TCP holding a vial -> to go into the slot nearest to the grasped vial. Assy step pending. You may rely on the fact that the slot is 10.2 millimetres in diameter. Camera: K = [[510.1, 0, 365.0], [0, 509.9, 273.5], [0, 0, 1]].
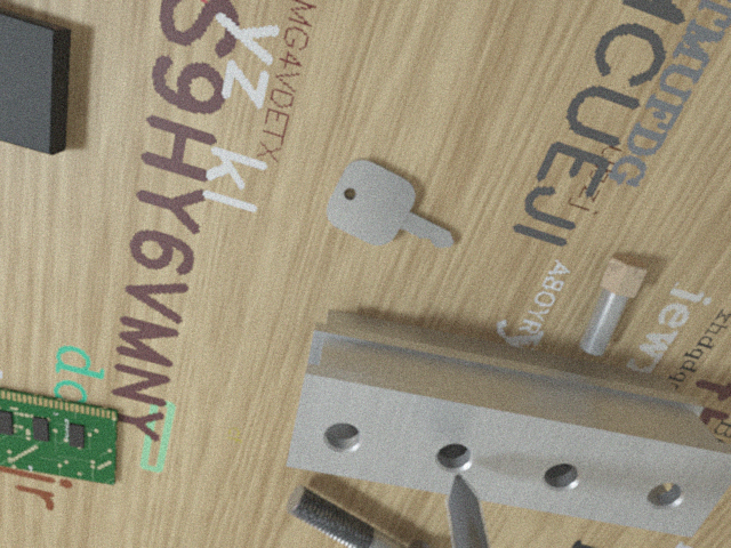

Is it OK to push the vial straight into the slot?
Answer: Yes. It's lined up and straight, so slide it straight in.
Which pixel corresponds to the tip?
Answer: [457, 475]
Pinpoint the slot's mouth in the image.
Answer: [454, 458]
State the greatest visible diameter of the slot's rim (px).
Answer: 34 px
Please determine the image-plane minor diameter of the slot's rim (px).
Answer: 25 px
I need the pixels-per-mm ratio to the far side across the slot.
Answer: 2.5
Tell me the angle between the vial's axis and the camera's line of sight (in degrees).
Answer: 47°
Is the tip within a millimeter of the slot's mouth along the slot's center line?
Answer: no
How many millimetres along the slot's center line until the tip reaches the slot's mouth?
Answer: 7 mm
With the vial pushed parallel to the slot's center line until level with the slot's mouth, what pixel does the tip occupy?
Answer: [454, 458]
